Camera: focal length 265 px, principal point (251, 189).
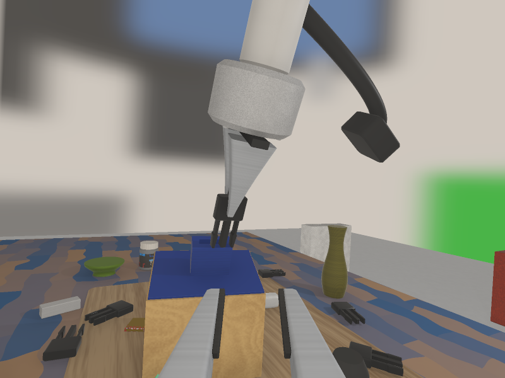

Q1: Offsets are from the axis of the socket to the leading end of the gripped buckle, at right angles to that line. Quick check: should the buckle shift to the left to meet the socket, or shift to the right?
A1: It should shift to the left.
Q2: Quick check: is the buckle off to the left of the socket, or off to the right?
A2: It's off to the right.
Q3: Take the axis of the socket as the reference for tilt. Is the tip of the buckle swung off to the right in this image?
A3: No.
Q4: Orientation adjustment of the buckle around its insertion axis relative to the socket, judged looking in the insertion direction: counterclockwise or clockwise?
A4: clockwise
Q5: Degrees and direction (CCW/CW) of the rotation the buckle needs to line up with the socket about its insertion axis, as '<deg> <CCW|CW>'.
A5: 12 CW
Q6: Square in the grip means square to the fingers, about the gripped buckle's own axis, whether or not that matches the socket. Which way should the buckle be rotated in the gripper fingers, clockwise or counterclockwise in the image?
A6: Clockwise
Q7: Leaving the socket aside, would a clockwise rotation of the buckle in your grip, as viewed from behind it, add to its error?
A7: No
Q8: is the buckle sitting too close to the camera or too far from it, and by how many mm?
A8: too close to the camera, 8.5 mm
